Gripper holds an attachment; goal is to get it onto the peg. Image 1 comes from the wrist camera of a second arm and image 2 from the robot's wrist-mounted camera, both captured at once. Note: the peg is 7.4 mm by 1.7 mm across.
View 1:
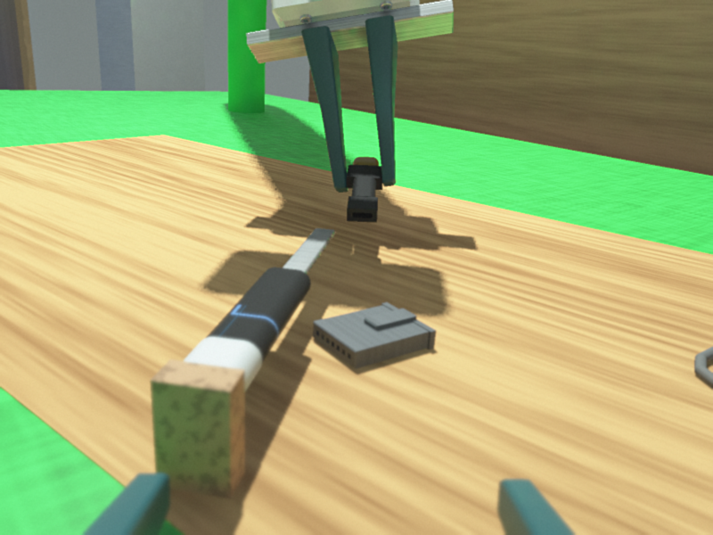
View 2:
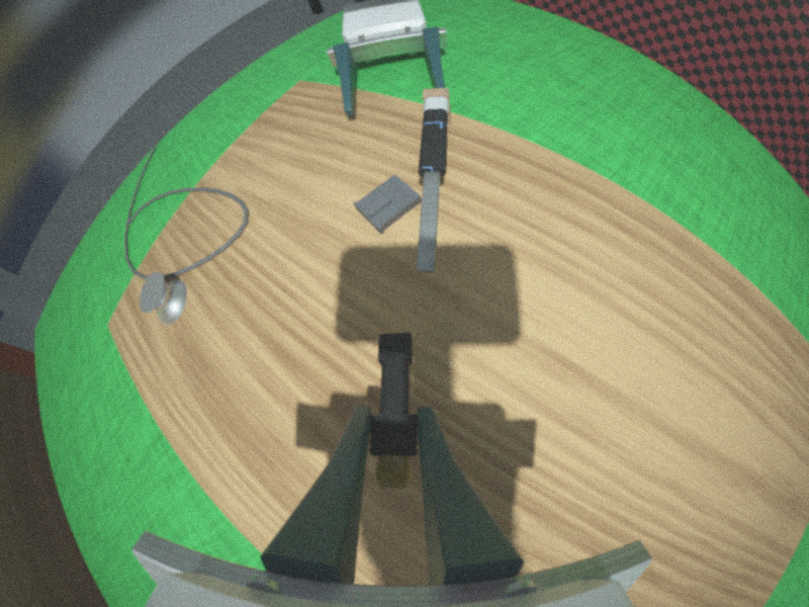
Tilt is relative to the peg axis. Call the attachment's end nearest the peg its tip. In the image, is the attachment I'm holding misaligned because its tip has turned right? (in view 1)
Yes

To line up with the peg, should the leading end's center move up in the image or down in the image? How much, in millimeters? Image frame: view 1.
Up, 0.5 mm

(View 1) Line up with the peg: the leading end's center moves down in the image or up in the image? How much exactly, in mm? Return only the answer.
Up, 0.5 mm

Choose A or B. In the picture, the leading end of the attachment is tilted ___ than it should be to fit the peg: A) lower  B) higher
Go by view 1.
A

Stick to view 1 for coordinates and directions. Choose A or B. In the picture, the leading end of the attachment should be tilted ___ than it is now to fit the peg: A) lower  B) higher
B

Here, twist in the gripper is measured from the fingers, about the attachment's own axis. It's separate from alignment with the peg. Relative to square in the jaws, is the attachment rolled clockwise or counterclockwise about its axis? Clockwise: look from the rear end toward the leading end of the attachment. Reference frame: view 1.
Counterclockwise

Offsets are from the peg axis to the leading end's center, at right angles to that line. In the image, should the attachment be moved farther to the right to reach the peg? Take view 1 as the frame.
No

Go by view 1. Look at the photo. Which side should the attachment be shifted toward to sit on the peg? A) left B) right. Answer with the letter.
A

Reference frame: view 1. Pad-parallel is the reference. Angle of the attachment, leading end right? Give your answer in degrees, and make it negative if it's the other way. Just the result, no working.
0
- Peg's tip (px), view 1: (325, 231)
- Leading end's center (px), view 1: (362, 215)
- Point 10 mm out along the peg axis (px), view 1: (330, 223)
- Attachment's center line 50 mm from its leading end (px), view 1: (366, 163)
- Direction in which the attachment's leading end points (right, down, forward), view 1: [-0.04, 0.53, -0.85]
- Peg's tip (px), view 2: (425, 271)
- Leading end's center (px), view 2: (395, 336)
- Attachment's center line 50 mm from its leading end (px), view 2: (393, 479)
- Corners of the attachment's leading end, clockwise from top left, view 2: (378, 333), (410, 331), (412, 338), (382, 340)
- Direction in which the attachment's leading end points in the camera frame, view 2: [0.01, -0.86, 0.52]
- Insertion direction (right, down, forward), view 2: [0.09, -0.95, 0.30]
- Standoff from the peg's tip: 25.5 mm
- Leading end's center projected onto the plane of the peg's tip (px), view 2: (402, 271)
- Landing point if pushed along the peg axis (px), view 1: (350, 233)

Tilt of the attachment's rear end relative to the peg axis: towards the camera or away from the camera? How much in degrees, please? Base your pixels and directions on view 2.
Towards, 14°
